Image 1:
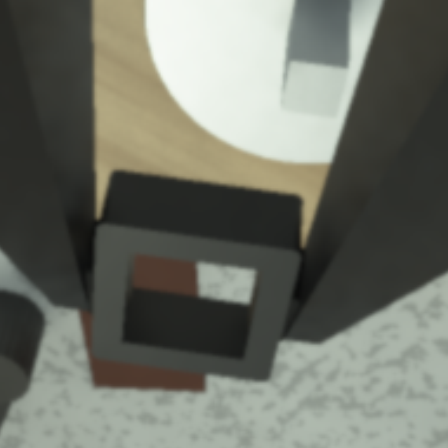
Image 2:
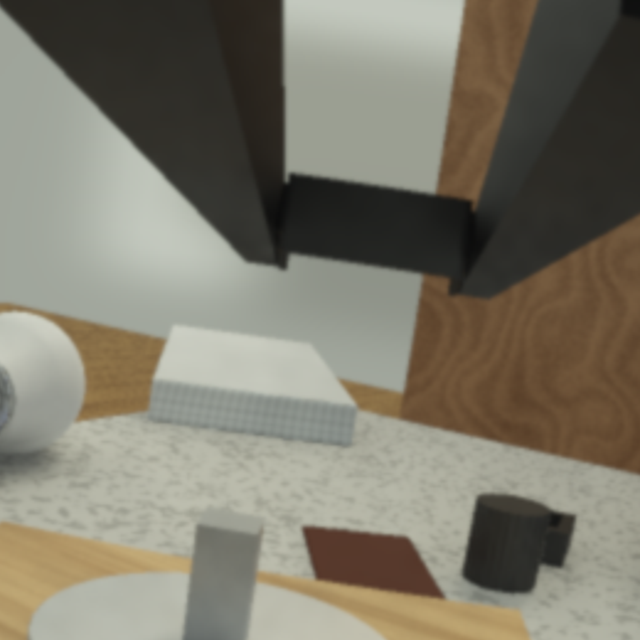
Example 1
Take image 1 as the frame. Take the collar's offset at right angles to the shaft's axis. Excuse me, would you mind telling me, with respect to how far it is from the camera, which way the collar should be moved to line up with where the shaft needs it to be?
Farther from the camera
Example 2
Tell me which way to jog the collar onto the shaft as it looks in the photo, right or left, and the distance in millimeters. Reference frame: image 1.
Right, 13.9 millimeters
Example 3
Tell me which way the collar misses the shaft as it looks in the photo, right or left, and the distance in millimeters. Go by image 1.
Left, 13.9 millimeters
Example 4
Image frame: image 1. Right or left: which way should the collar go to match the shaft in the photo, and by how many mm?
Right, 13.9 mm
